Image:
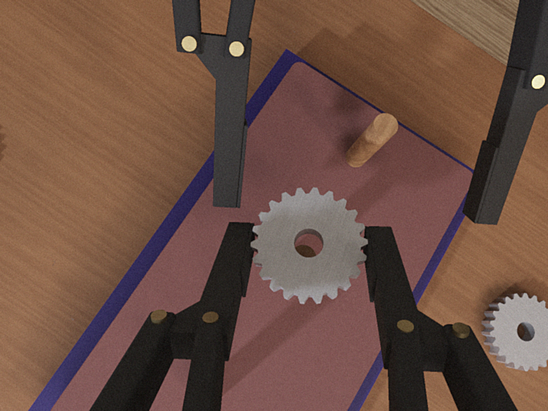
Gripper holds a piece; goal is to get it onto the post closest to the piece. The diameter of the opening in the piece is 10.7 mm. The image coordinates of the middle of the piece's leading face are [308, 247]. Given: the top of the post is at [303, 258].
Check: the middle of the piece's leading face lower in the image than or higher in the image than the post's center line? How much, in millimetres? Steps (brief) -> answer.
Leading end at [308, 247], post at [303, 258]
Gap along the axis ≈ 4.2 mm
Pushed straight on, it lands at [306, 248]
Its miss has a component of 9.4 px up in the image
Scale that way ≈ 2.58 px/mm
Offset = 9.4 / 2.58 = 3.6 mm
=> higher, 3.6 mm

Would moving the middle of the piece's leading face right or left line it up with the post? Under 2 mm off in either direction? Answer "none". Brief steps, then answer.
Leading end at [308, 247], post at [303, 258]
Gap along the axis ≈ 4.2 mm
Pushed straight on, it lands at [306, 248]
Its miss has a component of 3.4 px right
Scale that way ≈ 2.55 px/mm
Offset = 3.4 / 2.55 = 1.3 mm
=> none

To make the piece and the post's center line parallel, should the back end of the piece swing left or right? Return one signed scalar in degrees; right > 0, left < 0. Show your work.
Leading end at [308, 247]
10 mm back along its center line: [308, 242]
If it were straight, that would be at [313, 244]
The difference has a component of 4.9 px left
At about 2.73 px/mm, that's 4.9 / 2.73 = 1.8 mm
Its back end leans asin(1.8 / 10) = 10° that way, so its leading end points right
=> 10

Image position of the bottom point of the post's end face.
[303, 271]
